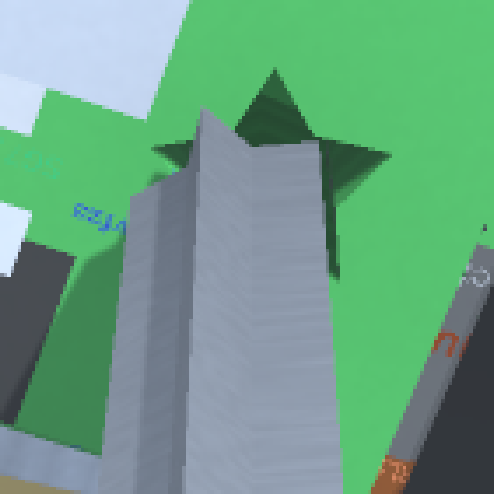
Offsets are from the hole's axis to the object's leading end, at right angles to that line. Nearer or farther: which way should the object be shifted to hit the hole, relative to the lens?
Farther
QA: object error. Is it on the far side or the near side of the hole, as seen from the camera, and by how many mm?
Near side, 0.7 mm
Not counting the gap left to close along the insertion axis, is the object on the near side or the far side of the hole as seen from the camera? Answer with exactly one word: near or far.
near
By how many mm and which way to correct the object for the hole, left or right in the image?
1.8 mm right
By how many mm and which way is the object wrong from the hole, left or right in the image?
1.8 mm left
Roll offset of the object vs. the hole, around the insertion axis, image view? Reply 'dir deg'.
ccw 19
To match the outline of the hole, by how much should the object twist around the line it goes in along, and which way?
Clockwise, 19°.
